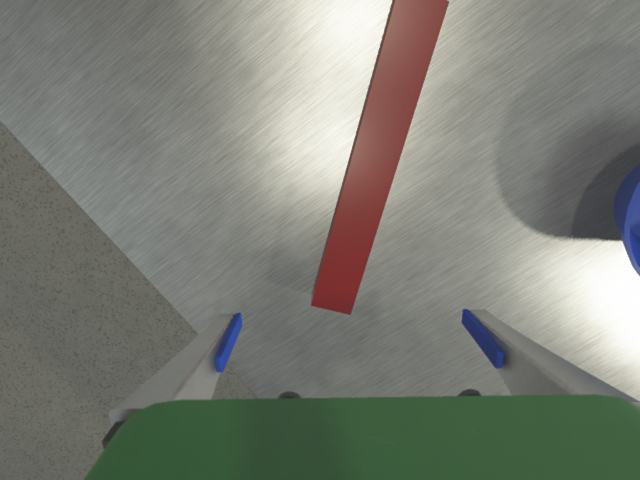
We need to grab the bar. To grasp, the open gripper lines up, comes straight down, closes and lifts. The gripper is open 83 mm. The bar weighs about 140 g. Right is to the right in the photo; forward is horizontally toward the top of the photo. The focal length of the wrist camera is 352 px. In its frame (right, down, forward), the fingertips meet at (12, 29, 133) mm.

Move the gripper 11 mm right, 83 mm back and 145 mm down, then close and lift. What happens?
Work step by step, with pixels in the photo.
Open fingertips: (298, 321) and (397, 320)
Their height above the table: 10 mm
Way in: clear.
Between the pads: nothing. They close 8 mm to the side of it.
Answer: The fingers miss it, and close on air.
